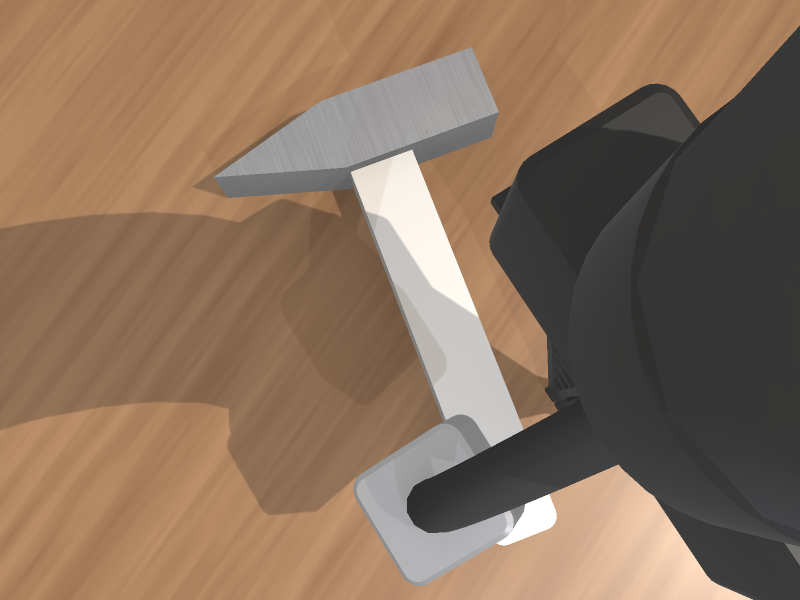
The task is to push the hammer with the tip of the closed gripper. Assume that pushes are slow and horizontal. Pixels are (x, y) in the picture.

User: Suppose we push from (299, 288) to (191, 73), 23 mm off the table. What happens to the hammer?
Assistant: It slides, and turns clockwise by about 30° (seen from above).
